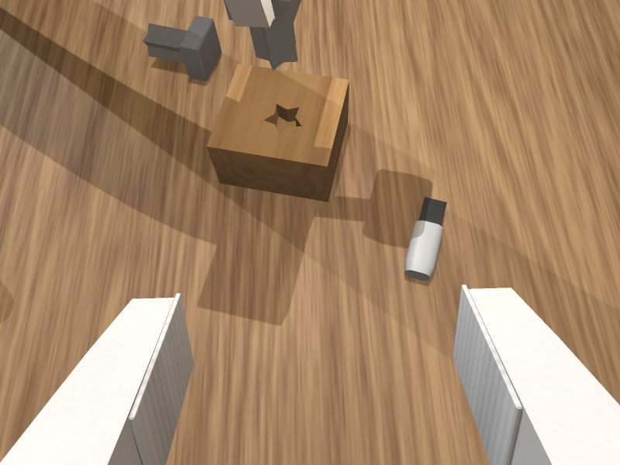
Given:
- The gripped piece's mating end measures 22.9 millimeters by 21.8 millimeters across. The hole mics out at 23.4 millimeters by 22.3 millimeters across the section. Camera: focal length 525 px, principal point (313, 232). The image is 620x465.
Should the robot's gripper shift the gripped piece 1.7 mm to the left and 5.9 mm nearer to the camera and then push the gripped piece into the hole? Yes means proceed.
No. Swing the gripped piece's tail end 2 degrees to the right, pivoting on its bottom. Then make that move, and push it straight in.
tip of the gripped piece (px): (278, 54)
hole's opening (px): (284, 118)
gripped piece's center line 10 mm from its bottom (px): (276, 39)
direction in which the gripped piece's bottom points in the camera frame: [0.08, 0.47, 0.88]
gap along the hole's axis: 44.7 mm
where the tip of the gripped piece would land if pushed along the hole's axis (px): (285, 110)
